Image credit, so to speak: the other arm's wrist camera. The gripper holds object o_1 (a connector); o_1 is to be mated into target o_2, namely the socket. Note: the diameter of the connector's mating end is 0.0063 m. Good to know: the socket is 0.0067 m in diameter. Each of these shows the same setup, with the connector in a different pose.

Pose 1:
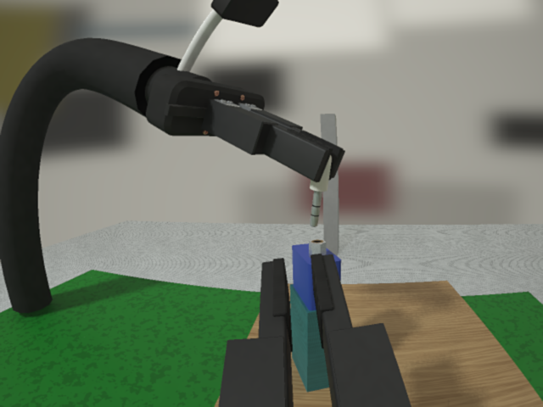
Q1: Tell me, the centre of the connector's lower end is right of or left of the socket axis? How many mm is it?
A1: left, 2.9 mm

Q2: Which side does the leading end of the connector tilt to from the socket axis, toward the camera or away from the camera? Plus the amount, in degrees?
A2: away, 9 deg

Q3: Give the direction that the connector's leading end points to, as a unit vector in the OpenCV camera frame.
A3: [-0.09, 0.94, 0.33]

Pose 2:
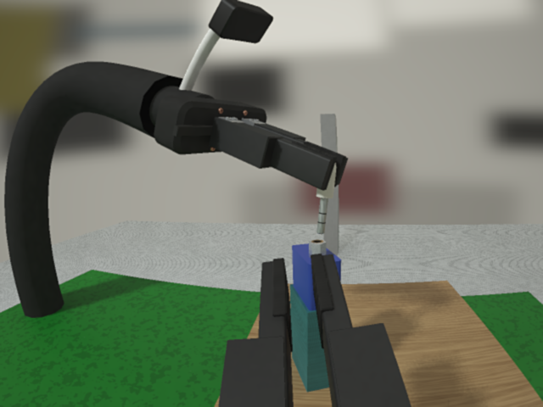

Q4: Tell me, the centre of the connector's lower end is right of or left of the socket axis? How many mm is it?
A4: right, 2.4 mm

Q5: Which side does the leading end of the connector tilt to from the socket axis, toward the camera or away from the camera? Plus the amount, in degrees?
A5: away, 1 deg

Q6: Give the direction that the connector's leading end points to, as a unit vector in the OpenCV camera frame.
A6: [-0.08, 0.97, 0.21]

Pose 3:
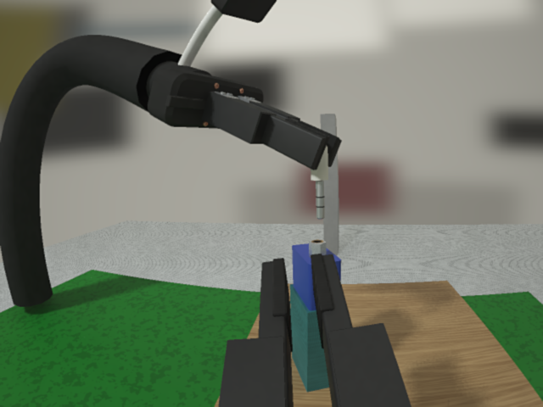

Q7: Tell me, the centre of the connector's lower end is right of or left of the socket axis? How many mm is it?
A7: right, 2.7 mm

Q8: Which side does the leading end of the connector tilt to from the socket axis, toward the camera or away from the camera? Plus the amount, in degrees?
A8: 0 deg

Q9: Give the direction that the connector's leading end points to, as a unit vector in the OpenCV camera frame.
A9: [0.04, 0.98, 0.17]

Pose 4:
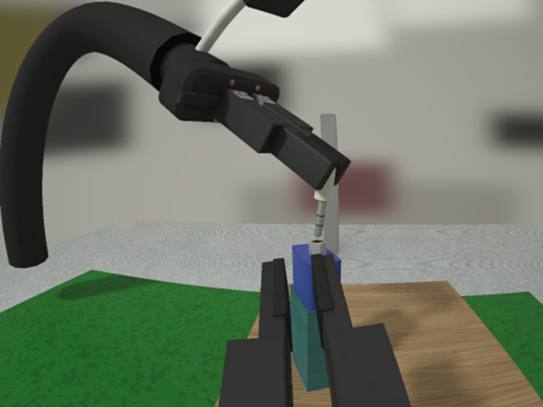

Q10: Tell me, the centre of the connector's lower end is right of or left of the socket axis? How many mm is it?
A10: right, 0.4 mm

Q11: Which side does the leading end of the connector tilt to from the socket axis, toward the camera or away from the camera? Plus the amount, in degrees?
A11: away, 5 deg

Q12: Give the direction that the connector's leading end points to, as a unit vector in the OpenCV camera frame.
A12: [-0.09, 0.96, 0.27]

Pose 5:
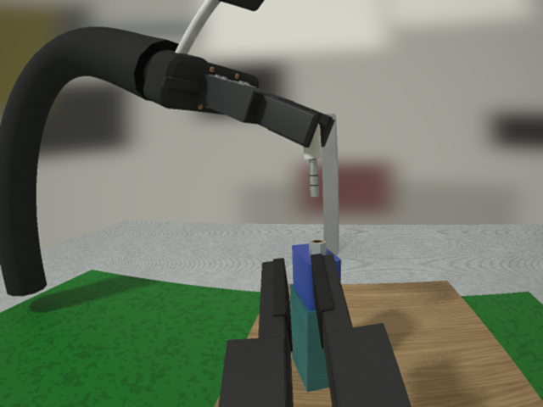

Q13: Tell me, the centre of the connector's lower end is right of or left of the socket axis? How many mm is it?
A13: left, 1.5 mm

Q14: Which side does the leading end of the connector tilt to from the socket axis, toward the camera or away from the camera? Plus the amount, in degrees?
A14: away, 3 deg

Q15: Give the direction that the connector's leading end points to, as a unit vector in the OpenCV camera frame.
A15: [0.07, 0.98, 0.21]

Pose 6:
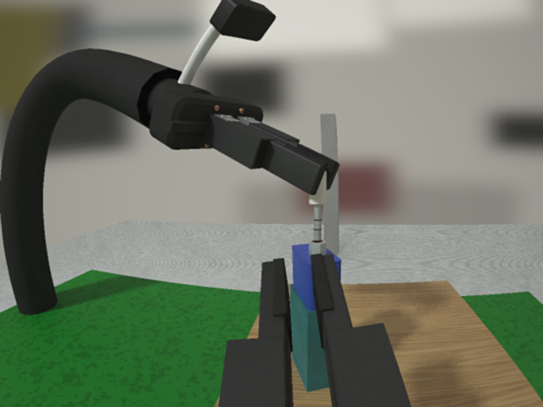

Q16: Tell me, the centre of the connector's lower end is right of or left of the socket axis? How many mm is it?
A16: right, 0.1 mm

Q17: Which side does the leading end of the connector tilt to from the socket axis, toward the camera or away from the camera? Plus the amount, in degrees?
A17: toward, 1 deg

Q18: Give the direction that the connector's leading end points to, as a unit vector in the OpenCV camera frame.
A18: [0.02, 0.99, 0.16]

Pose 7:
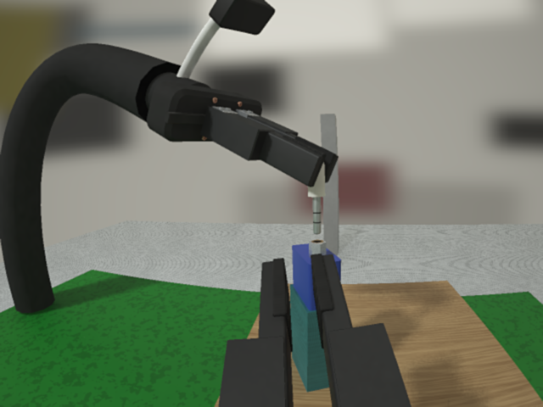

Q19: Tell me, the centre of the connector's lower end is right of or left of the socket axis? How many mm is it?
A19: 0.0 mm

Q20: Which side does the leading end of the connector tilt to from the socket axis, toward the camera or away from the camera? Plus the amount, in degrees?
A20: 0 deg

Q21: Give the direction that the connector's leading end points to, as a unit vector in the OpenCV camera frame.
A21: [0.04, 0.98, 0.17]

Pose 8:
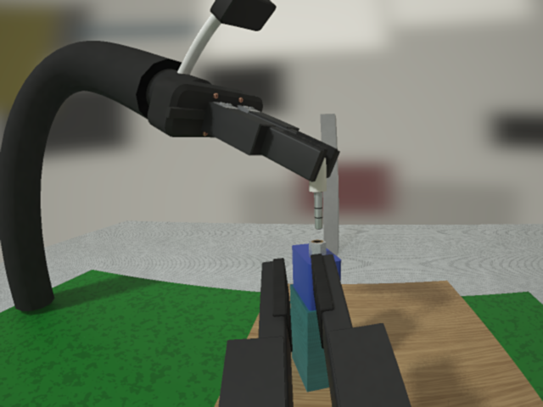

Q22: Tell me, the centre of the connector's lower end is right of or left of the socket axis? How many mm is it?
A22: right, 1.2 mm

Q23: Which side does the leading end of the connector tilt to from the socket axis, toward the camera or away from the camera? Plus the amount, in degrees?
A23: 0 deg

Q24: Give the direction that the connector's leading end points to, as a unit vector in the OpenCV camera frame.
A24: [0.04, 0.98, 0.17]
